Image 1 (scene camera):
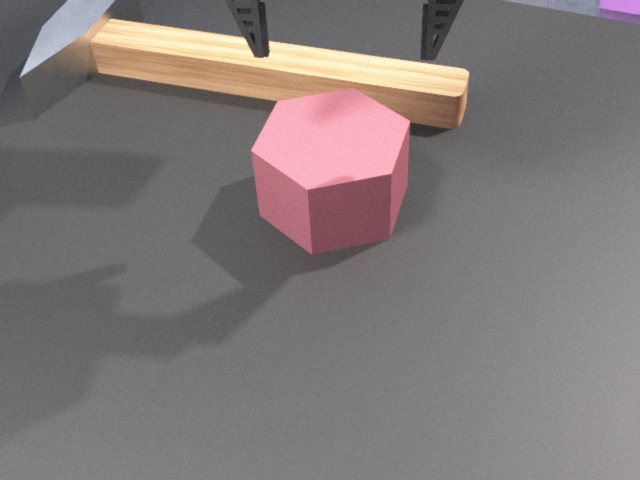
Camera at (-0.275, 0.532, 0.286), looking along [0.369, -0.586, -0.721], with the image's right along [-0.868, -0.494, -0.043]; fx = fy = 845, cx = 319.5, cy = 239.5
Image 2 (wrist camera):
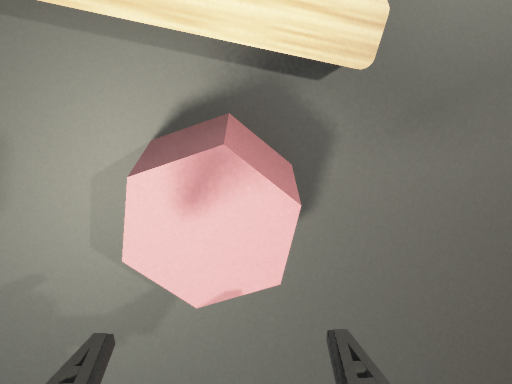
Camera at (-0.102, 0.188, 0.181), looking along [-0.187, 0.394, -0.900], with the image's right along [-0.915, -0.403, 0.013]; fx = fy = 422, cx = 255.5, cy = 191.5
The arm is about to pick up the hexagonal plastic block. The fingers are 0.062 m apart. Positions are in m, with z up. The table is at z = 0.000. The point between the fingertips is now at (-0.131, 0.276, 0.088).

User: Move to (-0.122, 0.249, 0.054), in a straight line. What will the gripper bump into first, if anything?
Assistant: Nothing
